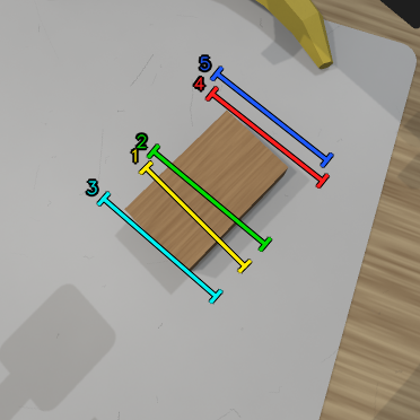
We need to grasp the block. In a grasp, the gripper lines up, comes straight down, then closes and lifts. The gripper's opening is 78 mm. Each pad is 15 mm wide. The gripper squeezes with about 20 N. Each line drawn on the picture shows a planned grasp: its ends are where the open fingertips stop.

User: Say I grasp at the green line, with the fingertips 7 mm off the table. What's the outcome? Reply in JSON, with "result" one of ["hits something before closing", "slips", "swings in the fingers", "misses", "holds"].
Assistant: {"result": "holds"}
